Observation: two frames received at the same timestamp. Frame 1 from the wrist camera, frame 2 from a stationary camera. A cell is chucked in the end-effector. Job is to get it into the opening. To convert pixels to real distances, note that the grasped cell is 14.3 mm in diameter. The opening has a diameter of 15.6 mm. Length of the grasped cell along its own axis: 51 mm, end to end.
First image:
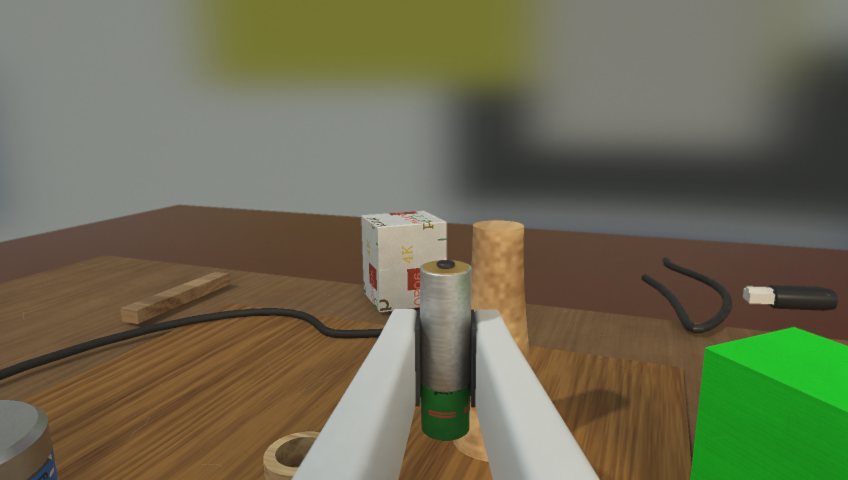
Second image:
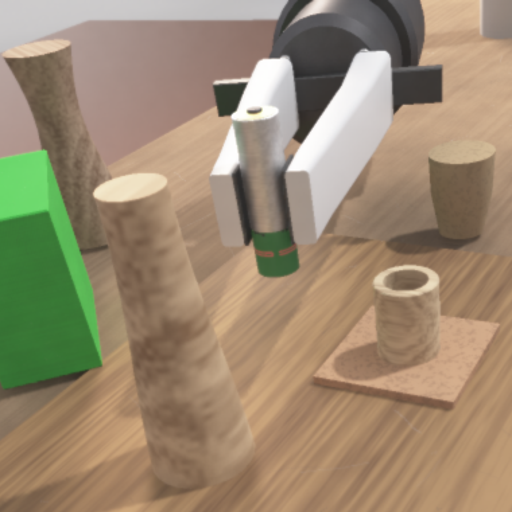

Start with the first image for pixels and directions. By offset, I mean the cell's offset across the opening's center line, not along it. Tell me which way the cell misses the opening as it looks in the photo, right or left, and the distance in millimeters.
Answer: Right, 42.5 millimeters

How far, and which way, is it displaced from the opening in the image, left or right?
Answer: 42.5 mm right
